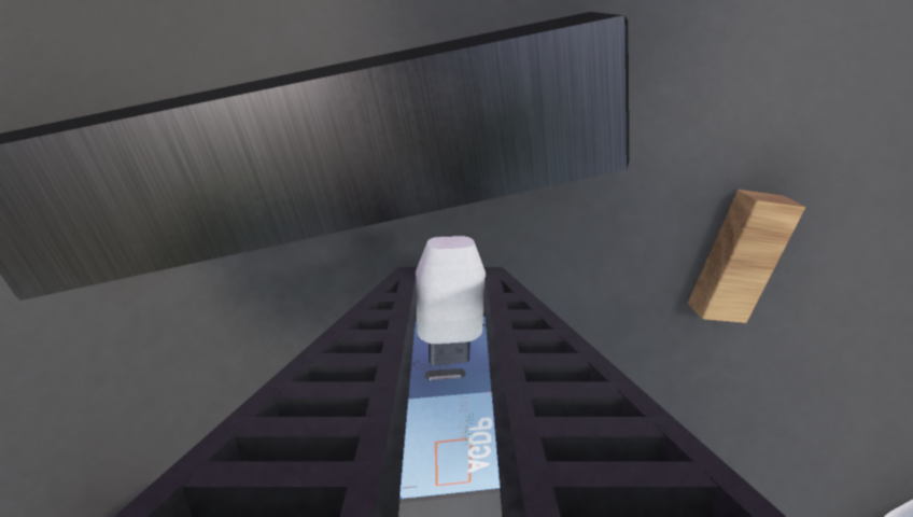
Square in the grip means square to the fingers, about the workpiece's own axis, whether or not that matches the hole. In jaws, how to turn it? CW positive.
+7°

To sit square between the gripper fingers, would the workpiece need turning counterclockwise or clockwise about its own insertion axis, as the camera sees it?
Clockwise

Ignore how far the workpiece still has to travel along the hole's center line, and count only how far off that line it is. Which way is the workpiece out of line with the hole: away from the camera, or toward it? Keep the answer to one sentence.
It is out of line toward the camera.

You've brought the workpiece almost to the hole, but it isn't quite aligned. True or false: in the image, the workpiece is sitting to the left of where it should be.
False
